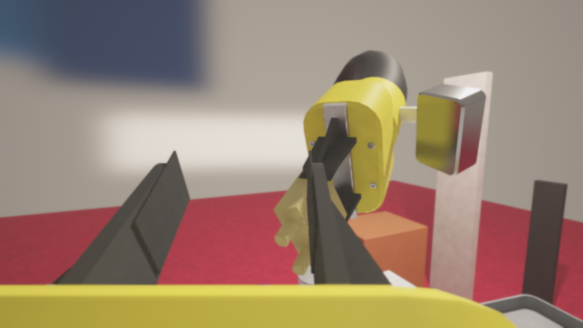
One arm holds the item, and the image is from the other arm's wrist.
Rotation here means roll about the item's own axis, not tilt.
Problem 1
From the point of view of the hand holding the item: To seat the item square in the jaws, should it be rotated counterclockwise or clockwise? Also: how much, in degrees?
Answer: 16.6 degrees counterclockwise
